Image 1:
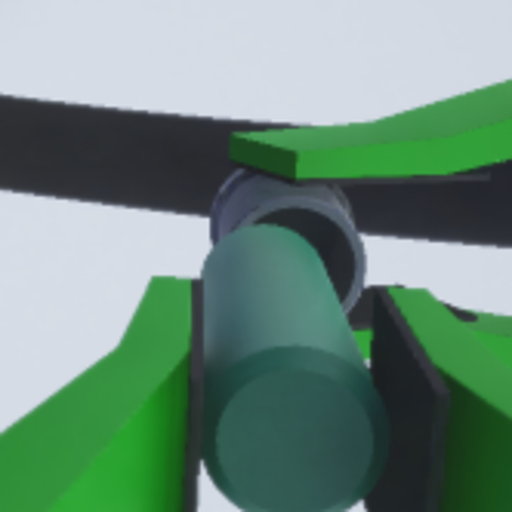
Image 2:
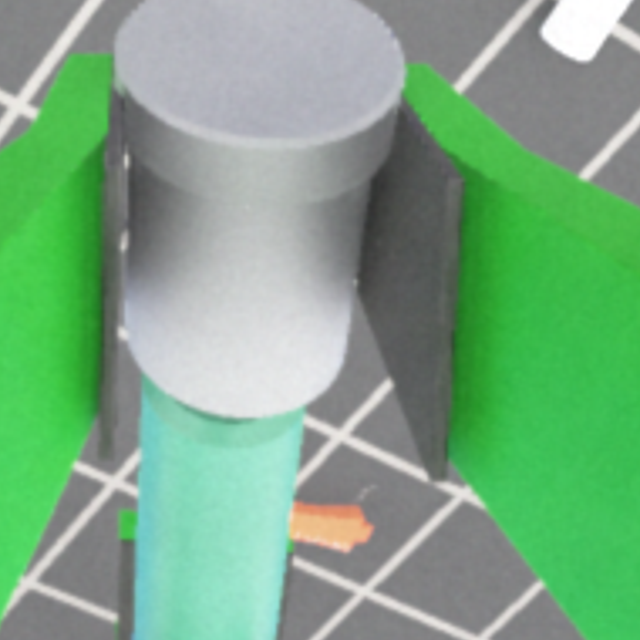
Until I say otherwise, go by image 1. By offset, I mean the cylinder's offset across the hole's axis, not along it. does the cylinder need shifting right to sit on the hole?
yes
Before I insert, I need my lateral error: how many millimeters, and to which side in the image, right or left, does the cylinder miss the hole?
5.5 mm, left
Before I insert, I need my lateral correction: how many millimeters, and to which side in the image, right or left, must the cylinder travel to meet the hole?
5.5 mm, right
